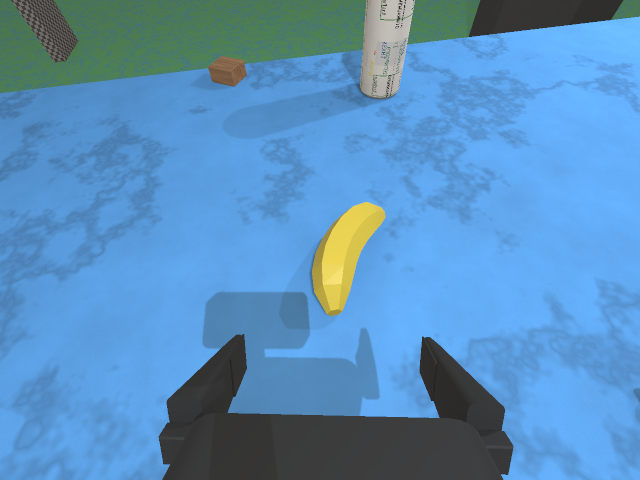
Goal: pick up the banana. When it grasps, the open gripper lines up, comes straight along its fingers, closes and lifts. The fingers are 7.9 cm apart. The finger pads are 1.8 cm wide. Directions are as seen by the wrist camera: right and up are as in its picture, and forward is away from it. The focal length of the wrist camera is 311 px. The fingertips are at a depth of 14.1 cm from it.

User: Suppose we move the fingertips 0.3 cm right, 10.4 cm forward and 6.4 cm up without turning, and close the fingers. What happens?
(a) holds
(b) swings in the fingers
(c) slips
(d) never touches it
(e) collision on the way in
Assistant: d
